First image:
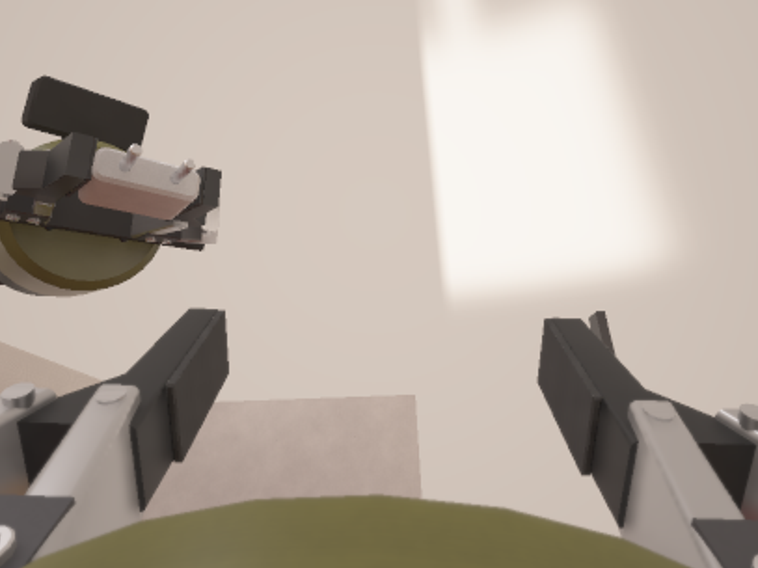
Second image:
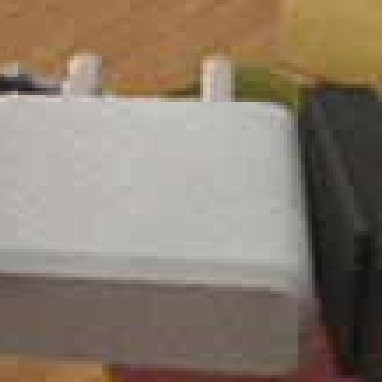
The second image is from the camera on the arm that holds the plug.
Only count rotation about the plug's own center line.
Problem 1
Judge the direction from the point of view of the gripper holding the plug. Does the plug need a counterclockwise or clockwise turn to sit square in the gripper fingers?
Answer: Clockwise
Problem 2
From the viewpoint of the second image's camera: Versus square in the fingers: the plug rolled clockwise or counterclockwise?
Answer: Counterclockwise
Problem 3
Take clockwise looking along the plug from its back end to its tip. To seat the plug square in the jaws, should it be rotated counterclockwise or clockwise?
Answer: Clockwise
